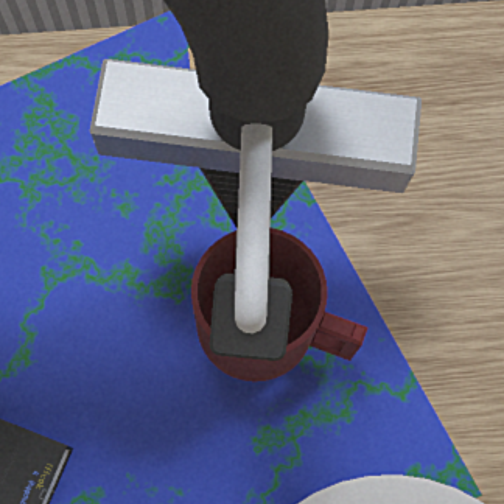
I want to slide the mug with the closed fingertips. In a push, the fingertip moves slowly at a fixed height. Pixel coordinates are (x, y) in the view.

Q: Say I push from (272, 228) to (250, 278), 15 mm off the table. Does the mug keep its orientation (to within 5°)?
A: No.
